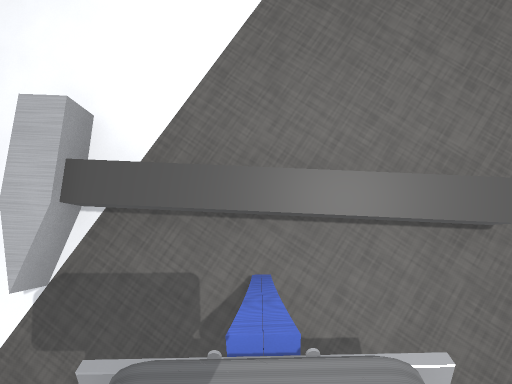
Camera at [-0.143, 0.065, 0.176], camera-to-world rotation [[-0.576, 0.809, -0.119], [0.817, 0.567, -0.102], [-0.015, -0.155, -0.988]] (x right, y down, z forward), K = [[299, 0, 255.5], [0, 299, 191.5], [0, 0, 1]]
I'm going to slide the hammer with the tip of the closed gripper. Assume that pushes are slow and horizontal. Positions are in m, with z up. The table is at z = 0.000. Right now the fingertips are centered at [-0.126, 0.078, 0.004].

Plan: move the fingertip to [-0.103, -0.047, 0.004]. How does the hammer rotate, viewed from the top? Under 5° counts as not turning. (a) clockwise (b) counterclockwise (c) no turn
c

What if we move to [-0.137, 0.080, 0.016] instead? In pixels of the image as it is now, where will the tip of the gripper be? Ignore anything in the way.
[277, 265]

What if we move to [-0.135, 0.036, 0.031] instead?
[201, 218]
